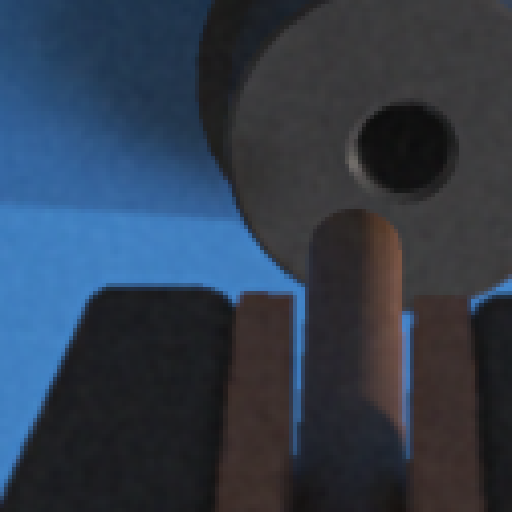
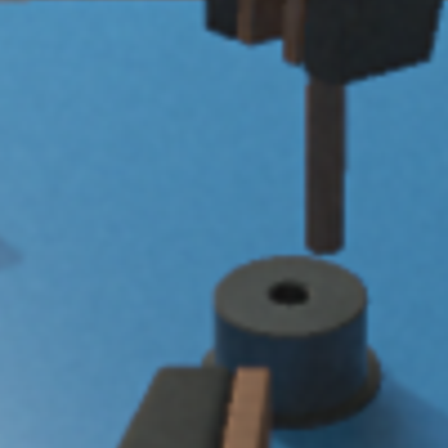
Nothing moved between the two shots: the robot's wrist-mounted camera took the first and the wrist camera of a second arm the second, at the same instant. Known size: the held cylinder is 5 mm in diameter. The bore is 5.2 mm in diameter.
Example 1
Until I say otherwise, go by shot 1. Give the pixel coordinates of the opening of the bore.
[402, 151]
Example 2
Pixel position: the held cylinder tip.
[354, 252]
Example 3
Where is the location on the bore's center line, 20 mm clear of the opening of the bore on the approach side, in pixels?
[414, 294]
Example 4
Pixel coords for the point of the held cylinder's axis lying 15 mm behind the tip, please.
[352, 369]
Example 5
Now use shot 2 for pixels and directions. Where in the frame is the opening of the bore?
[290, 292]
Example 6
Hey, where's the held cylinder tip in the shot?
[324, 245]
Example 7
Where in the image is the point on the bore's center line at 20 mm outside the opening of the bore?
[289, 150]
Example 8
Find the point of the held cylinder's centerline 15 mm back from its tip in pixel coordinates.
[326, 137]
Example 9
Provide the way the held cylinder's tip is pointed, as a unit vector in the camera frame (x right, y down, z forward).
[-0.01, 0.83, 0.55]
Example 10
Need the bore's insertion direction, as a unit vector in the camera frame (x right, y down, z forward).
[0.00, 0.84, 0.54]
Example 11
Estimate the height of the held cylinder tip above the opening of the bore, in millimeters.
6.7
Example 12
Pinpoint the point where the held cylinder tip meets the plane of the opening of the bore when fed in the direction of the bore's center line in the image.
[323, 291]
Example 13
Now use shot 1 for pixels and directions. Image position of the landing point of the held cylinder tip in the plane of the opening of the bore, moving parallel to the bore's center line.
[353, 206]
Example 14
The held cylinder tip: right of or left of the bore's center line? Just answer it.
left
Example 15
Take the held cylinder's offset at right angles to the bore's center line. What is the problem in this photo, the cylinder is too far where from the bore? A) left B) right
A
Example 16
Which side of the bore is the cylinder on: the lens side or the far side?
the far side
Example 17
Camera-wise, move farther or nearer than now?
Nearer
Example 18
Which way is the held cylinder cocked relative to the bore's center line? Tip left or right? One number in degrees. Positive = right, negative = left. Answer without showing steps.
1
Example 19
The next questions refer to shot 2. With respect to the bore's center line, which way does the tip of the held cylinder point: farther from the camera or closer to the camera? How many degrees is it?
1° farther
